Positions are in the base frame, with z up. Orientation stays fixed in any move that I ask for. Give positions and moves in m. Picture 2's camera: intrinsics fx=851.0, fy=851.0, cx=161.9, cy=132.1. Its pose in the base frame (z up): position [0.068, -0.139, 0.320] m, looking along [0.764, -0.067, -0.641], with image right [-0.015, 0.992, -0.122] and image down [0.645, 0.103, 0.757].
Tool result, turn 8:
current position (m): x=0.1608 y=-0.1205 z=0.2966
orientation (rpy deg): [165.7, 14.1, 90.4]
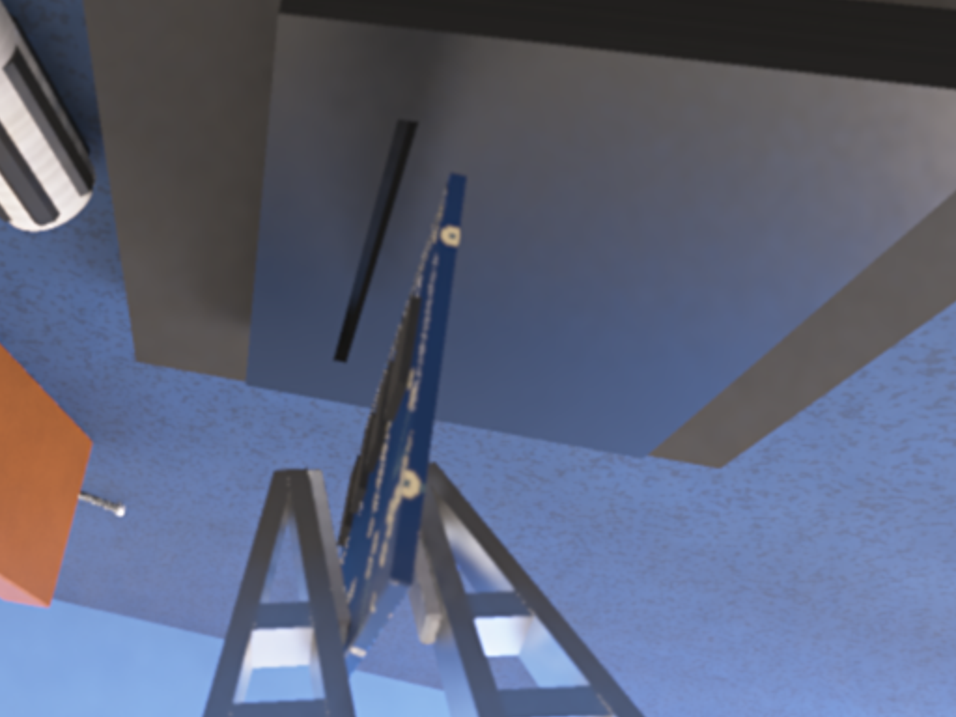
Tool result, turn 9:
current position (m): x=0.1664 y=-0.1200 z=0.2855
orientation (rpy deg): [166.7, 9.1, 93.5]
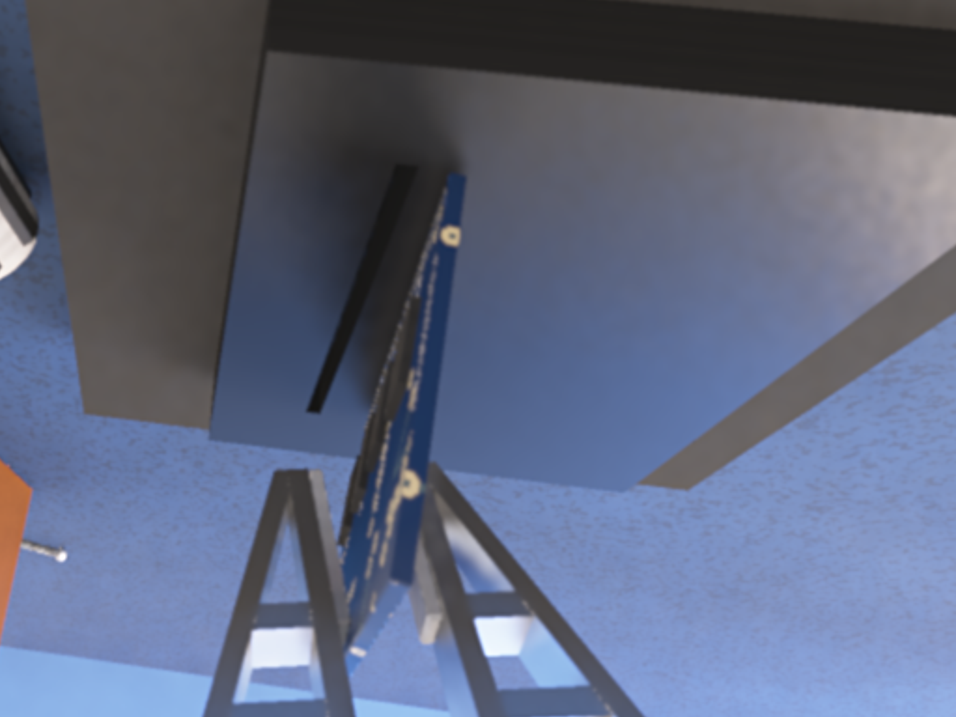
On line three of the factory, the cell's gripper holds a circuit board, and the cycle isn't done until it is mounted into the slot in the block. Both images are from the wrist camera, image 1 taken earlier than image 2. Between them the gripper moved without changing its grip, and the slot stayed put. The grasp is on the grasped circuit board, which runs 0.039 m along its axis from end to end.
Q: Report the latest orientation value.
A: [166.7, 9.1, 93.5]
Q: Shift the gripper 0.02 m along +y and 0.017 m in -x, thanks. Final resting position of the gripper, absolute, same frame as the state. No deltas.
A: x=0.1494 y=-0.1000 z=0.2855
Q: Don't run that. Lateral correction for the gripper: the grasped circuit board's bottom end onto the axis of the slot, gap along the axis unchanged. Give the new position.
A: x=0.1668 y=-0.1269 z=0.2855
